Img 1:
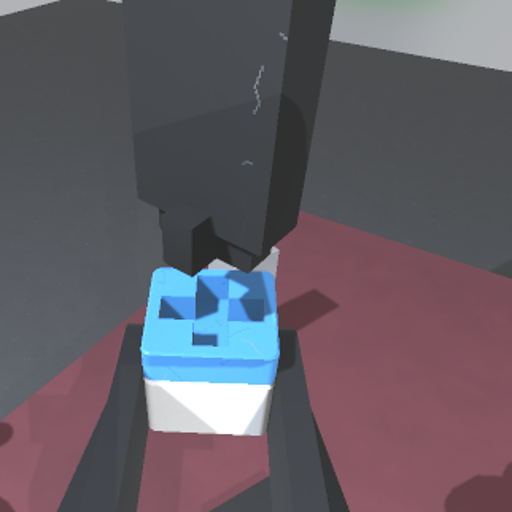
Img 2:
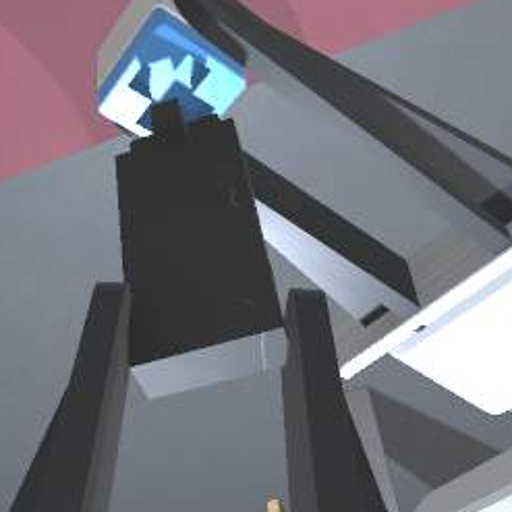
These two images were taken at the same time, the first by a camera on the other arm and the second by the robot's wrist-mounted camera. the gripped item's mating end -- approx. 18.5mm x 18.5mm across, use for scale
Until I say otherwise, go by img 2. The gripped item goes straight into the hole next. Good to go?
Not yet. Twist the gripped item 35.9° counterclockwise, as seen from its tail end. Then guide it straight in.
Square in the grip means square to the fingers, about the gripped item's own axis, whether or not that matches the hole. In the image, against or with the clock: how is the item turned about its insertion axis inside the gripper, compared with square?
against the clock
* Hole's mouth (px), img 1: (211, 308)
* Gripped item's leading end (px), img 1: (213, 244)
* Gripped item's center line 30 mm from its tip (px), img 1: (221, 39)
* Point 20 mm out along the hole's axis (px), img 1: (215, 212)
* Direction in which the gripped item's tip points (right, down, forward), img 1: [0.00, 0.64, 0.77]
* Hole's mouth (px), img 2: (172, 97)
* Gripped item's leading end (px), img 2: (177, 137)
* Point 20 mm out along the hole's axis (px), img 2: (179, 155)
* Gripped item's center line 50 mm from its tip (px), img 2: (206, 326)
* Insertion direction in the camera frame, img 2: [-0.06, -0.79, 0.61]
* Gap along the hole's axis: 14.1 mm
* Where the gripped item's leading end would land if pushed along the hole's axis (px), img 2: (171, 97)
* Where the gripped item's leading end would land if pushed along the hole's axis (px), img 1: (211, 308)
